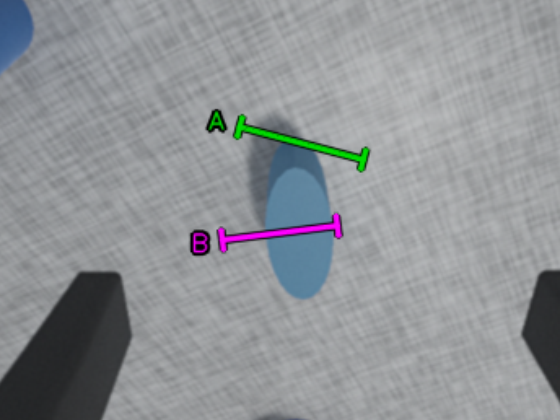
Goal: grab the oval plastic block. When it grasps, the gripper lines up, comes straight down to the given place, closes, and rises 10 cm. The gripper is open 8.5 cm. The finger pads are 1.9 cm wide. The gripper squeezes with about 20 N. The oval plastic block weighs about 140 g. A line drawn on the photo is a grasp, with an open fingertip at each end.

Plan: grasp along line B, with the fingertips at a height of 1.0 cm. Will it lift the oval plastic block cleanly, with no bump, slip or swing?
Yes
